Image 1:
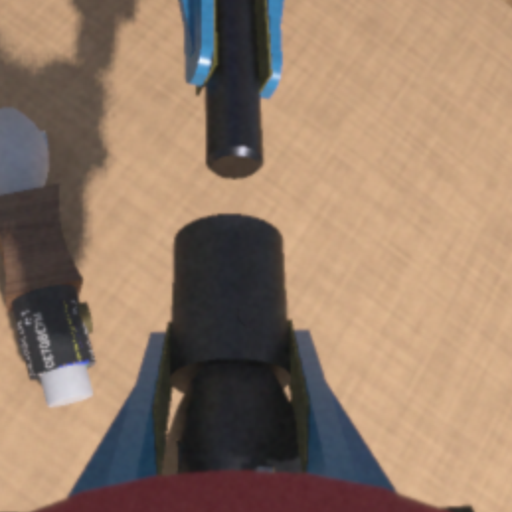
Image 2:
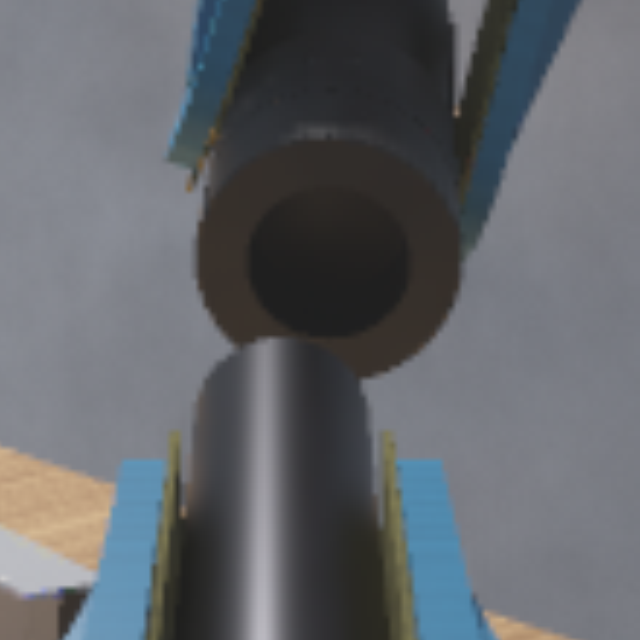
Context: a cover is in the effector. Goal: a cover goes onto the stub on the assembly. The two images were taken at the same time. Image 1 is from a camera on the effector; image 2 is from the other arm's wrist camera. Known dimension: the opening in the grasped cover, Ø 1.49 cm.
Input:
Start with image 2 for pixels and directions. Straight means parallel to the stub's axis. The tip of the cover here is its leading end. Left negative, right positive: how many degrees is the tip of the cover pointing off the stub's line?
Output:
-2°

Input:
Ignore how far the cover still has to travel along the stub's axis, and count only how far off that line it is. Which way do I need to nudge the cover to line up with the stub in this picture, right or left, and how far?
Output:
Left, 4 mm

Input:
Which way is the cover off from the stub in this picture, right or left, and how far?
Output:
Right, 4 mm

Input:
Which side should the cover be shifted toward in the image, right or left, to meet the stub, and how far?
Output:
Left, 4 mm

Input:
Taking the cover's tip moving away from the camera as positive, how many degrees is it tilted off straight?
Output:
4°

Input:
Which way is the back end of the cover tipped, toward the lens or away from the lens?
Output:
Toward the lens

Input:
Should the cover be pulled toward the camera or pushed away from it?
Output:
pushed
